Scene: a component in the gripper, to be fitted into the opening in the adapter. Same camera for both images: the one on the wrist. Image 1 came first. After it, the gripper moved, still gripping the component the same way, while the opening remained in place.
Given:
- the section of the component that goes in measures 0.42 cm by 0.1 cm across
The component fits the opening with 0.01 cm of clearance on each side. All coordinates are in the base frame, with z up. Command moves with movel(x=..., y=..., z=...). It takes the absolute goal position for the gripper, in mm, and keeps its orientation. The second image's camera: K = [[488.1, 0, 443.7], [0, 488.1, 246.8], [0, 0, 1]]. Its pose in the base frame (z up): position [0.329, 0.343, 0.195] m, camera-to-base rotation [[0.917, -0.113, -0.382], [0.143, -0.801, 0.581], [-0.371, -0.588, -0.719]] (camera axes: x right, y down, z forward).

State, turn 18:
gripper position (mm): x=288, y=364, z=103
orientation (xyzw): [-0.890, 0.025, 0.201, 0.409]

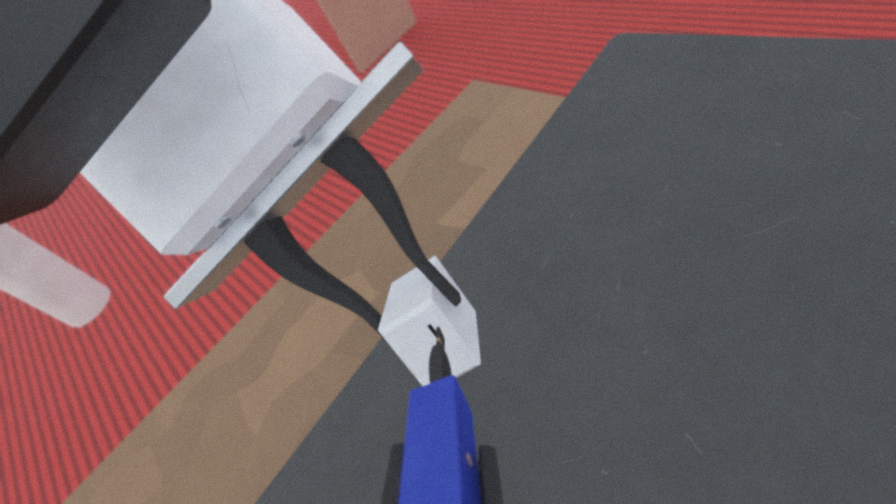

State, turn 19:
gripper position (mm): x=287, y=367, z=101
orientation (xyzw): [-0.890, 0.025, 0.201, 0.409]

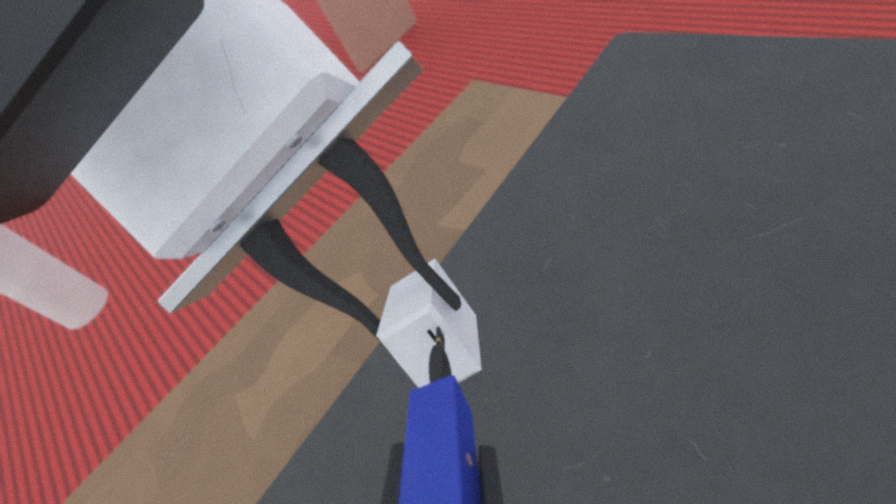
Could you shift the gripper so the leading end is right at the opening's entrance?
movel(x=284, y=366, z=100)
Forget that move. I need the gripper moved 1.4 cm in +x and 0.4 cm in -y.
movel(x=301, y=363, z=101)
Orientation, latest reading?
[-0.890, 0.025, 0.201, 0.409]
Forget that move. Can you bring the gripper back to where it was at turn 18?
movel(x=288, y=364, z=103)
